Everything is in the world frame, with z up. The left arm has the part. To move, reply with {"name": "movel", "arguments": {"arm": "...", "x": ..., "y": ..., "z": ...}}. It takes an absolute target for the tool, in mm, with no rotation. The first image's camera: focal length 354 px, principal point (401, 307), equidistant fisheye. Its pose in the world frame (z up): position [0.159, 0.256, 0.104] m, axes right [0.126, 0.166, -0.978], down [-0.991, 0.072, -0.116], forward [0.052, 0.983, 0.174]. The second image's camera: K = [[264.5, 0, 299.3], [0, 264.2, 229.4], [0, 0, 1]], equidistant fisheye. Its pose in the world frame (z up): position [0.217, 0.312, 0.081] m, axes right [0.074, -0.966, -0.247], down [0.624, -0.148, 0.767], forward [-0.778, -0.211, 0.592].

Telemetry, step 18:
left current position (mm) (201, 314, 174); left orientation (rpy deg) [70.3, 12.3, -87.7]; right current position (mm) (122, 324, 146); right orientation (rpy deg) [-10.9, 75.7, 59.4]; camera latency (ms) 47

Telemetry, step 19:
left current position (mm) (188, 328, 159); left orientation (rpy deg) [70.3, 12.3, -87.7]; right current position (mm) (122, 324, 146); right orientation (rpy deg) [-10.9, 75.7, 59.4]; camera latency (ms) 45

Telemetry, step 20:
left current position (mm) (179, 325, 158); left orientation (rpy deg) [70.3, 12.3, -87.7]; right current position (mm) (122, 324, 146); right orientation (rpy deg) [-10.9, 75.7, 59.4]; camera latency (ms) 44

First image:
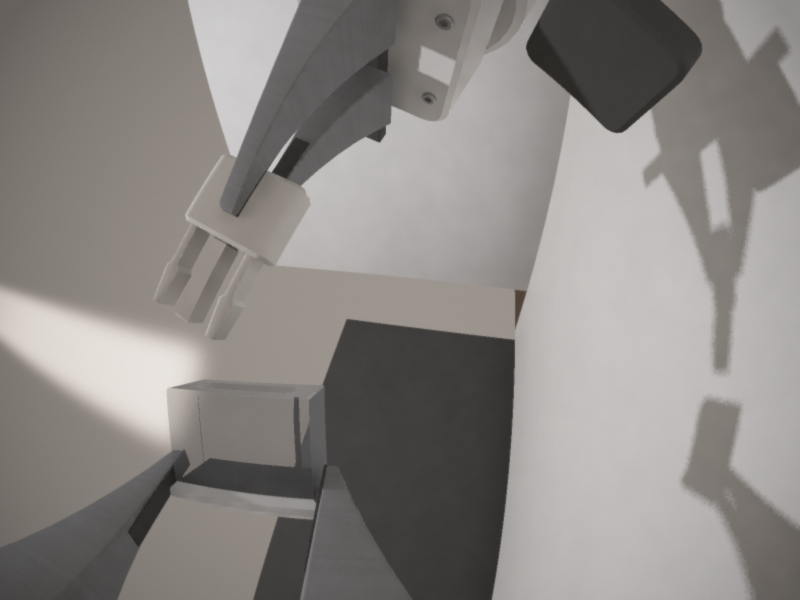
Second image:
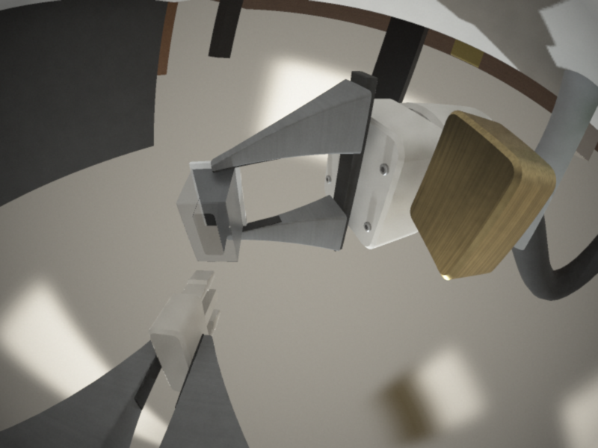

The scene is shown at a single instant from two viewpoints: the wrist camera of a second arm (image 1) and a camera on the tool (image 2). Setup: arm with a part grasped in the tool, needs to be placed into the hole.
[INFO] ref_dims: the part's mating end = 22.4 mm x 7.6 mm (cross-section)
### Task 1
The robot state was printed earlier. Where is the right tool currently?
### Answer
(122, 324, 146)
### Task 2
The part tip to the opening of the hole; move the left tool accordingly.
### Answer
{"name": "movel", "arguments": {"arm": "left", "x": 166, "y": 327, "z": 140}}
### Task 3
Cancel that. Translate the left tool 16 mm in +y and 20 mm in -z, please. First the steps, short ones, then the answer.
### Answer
Now at (179, 325, 158)
Move by (0, 16, -20)
x: 179 + 0 = 179
y: 325 + 16 = 341
z: 158 - 20 = 138
=> {"name": "movel", "arguments": {"arm": "left", "x": 179, "y": 341, "z": 138}}
